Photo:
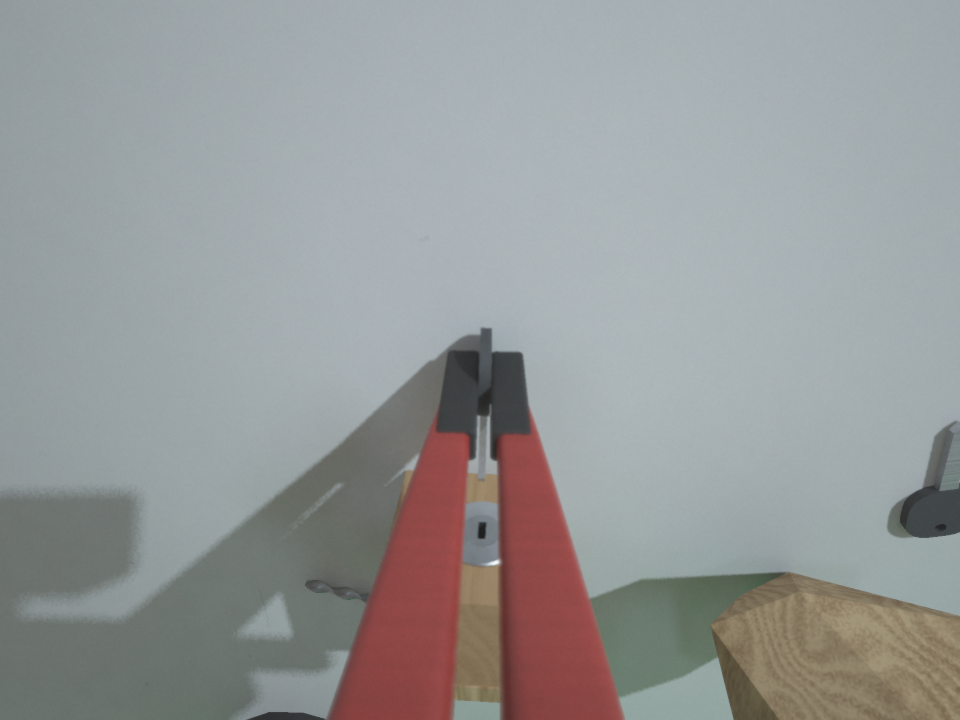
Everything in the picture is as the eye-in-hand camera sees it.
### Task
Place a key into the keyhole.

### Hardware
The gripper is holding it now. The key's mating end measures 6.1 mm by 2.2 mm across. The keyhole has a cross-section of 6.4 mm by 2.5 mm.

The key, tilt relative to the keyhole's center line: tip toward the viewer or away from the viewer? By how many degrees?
toward, 3 degrees
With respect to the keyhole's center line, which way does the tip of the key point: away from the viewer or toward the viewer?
toward
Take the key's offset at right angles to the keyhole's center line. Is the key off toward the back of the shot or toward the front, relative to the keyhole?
Toward the back
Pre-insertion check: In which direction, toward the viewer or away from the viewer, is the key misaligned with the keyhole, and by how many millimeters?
Away from the viewer, 13 mm
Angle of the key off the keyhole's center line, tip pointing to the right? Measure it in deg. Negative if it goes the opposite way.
0
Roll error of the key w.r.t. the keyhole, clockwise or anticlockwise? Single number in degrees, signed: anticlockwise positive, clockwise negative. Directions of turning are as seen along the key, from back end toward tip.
+2
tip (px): (481, 479)
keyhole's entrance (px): (481, 530)
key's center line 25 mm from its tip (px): (483, 413)
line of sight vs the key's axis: 48 degrees
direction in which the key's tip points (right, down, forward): [-0.03, 0.89, 0.46]
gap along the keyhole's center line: 9 mm
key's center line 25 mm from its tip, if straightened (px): (482, 415)
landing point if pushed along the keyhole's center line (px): (481, 499)
